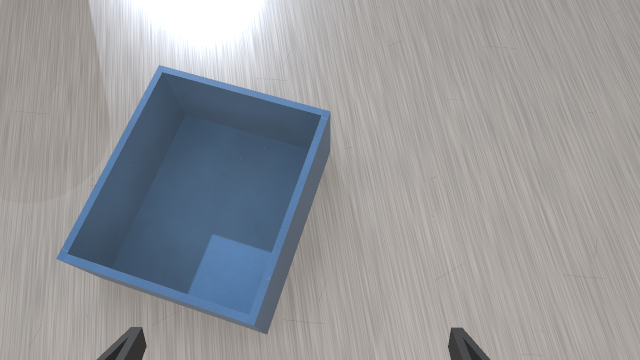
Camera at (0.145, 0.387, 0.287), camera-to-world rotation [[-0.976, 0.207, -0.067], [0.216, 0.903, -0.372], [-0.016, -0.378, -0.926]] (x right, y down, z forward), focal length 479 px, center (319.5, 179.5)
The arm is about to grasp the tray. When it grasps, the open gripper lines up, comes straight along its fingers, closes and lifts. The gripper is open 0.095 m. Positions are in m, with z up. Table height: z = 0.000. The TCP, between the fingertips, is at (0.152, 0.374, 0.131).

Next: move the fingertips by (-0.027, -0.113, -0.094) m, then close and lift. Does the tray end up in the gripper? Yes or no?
Yes

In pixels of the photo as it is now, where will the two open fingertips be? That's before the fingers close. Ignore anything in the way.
(232, 141) and (395, 140)

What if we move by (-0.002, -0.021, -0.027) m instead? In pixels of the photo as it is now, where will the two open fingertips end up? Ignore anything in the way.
(169, 284) and (419, 284)

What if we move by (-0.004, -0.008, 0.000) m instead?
(156, 308) and (455, 308)

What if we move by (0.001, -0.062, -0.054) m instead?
(172, 209) and (377, 209)

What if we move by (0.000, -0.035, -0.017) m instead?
(153, 244) and (408, 243)
